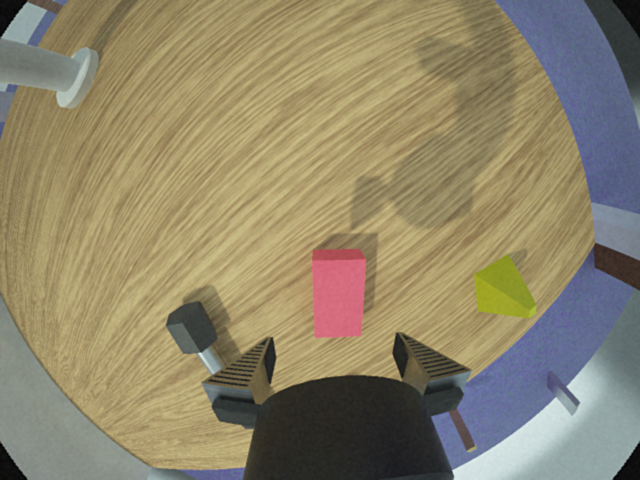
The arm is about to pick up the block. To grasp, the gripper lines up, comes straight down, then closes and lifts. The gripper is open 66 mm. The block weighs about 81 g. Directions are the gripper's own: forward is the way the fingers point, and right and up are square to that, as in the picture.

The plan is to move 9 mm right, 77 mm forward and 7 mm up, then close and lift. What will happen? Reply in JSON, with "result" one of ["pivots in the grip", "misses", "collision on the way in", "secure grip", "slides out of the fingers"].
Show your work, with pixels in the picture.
Open fingertips: (299, 279) and (379, 277)
Their height above the table: 23 mm
Way in: clear.
The fingers overlap it by 5 mm from their tips.
Width at the pads: 41 mm
Once gripped, the pads press on it head-on.
Weight: about 81 g
Center of mass: (337, 294), 19 mm horizontally from the middle of where it's gripped
The pads can hold that.
Answer: {"result": "secure grip"}

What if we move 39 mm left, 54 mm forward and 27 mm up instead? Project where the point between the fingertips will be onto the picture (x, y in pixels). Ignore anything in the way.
(275, 267)

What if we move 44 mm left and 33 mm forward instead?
(266, 316)

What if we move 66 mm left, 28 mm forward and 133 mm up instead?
(214, 108)

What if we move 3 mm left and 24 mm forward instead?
(328, 323)
